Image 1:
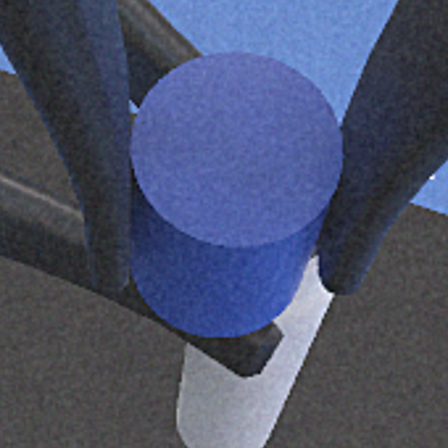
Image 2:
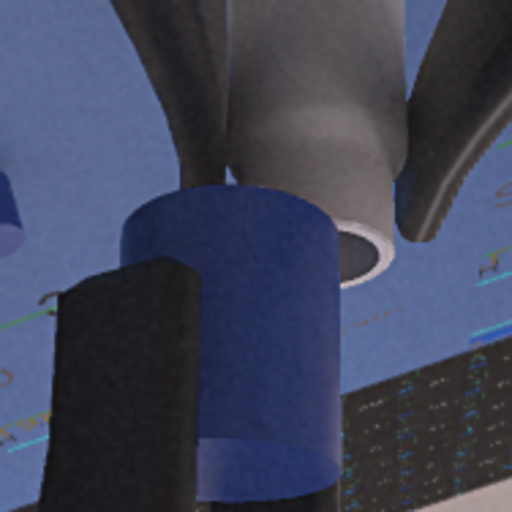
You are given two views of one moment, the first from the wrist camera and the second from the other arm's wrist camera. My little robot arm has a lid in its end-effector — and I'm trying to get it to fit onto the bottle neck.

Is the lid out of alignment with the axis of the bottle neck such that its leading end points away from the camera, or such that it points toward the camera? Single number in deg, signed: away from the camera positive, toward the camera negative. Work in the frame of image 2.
0

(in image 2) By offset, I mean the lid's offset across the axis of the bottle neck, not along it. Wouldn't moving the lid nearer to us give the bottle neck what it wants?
No

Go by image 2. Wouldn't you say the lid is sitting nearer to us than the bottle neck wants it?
Yes

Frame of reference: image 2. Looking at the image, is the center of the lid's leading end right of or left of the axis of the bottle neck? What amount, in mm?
Left, 10.2 mm
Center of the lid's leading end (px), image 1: (217, 255)
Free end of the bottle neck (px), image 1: (283, 217)
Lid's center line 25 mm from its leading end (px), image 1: (234, 161)
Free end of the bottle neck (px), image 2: (316, 259)
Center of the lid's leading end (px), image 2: (229, 239)
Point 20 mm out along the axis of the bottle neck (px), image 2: (317, 418)
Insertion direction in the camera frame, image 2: [0.02, -0.96, 0.27]
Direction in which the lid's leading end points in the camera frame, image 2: [0.02, -0.96, 0.27]
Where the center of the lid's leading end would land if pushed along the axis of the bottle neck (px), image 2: (229, 238)
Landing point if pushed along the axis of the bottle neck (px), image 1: (217, 256)
